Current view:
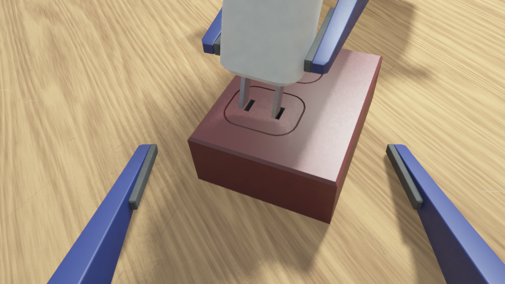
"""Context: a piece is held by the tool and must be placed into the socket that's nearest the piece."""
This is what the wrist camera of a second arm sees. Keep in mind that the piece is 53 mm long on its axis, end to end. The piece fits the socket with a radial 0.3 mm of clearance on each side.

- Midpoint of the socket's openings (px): (264, 109)
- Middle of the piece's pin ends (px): (259, 109)
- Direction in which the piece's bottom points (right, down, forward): [-0.10, 0.79, 0.61]
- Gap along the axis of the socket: 4.6 mm
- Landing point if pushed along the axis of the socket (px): (259, 118)
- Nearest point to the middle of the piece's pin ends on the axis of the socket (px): (264, 100)
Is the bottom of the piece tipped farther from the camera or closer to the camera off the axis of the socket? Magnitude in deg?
10 deg closer
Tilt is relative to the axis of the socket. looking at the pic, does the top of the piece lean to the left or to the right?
right
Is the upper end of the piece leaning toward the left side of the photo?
No
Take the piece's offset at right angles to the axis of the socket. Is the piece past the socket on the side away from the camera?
No
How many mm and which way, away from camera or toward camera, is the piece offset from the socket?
5.0 mm toward the camera.
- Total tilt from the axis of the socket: 14 deg
